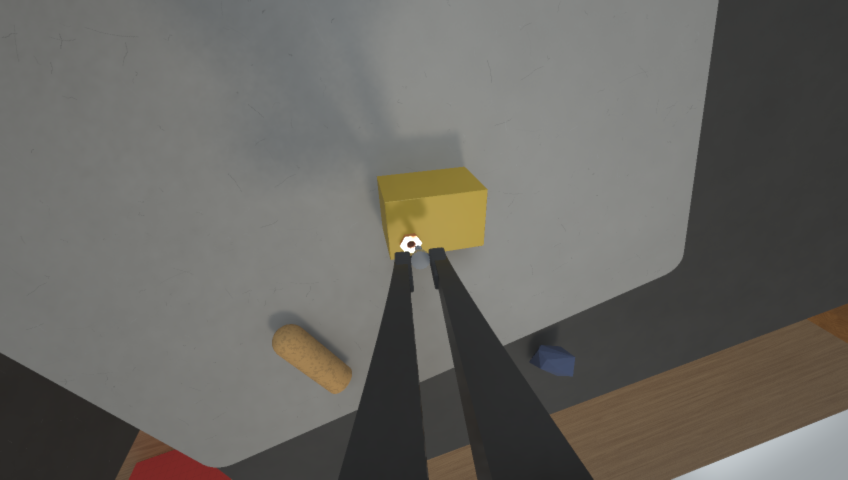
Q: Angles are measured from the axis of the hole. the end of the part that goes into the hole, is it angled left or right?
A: right
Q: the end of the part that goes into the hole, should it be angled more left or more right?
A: left
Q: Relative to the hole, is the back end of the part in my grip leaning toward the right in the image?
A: No
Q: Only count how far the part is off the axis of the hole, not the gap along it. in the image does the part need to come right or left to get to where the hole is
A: left
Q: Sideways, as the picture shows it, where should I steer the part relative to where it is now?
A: Further left
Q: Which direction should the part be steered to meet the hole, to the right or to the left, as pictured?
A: It should be steered to the left.
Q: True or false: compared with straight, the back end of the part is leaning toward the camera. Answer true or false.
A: true
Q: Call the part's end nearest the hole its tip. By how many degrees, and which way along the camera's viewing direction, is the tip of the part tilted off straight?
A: 16° away from the camera
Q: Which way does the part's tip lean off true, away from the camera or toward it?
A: Away
